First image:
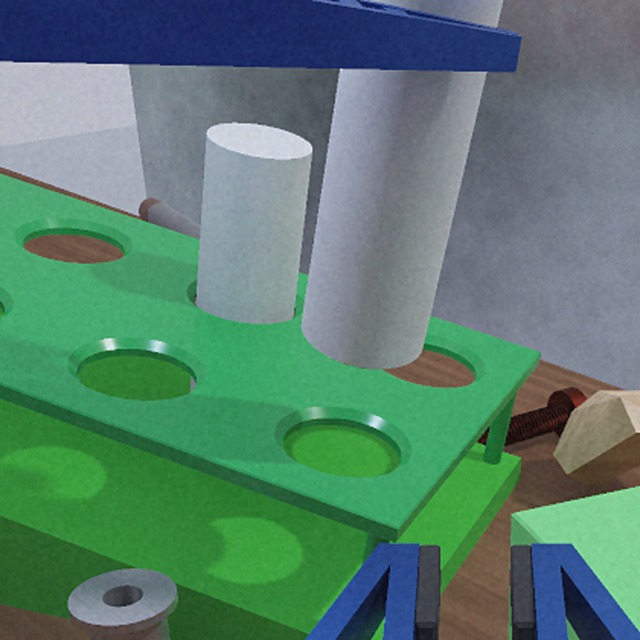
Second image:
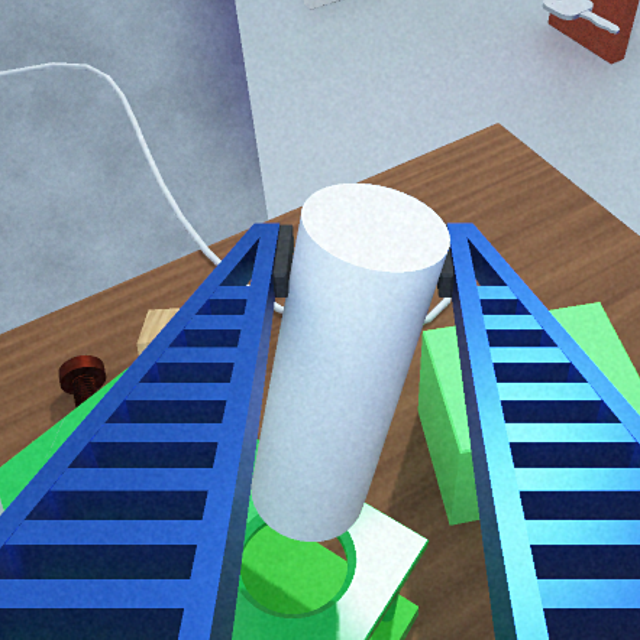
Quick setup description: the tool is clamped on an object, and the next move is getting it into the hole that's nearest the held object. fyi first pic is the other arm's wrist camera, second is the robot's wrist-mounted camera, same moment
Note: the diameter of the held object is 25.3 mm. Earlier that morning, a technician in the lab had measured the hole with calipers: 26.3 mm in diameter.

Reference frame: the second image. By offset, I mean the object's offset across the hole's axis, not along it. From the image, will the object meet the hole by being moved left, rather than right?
Yes
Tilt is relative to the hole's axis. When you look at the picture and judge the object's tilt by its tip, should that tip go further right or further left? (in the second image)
The tip should go further right.
